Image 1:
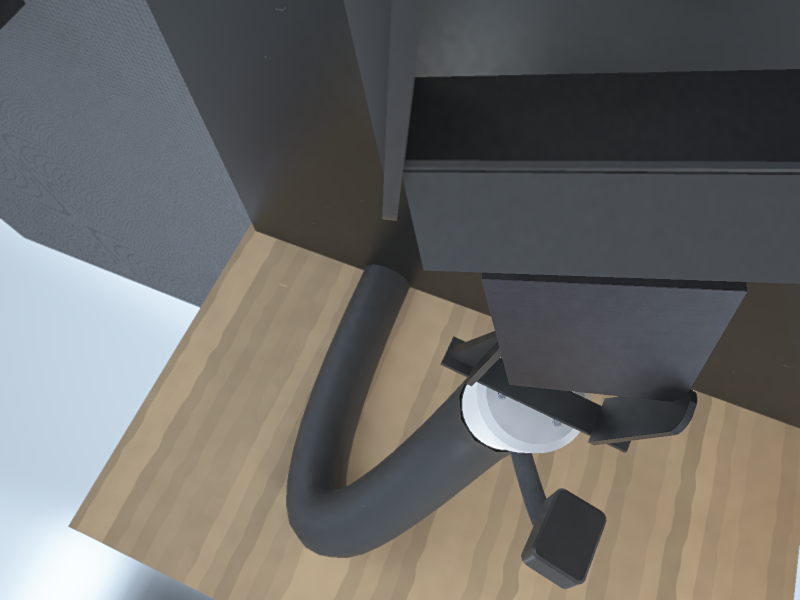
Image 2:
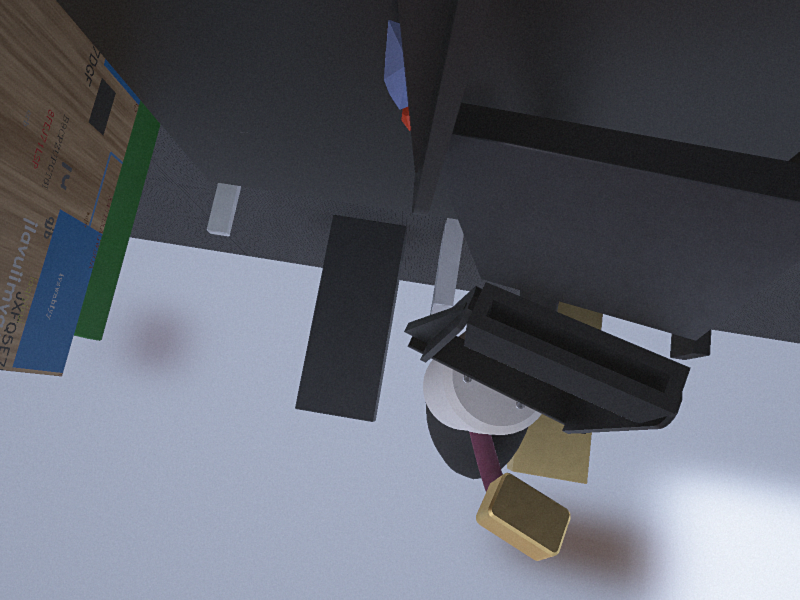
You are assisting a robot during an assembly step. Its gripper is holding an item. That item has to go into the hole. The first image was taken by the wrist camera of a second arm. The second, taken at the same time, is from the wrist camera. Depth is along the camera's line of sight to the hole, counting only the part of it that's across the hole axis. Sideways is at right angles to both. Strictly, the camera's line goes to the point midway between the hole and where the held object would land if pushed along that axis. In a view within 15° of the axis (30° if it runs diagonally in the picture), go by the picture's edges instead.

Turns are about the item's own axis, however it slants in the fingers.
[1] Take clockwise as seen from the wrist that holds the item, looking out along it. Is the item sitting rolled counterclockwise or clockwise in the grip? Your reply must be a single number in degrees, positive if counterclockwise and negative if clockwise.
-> -15
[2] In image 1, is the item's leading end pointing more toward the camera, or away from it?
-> toward
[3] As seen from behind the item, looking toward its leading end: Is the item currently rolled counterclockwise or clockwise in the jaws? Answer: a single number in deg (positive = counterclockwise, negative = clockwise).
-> -15
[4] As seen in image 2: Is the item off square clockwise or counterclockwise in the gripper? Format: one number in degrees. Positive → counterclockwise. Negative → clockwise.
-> -15
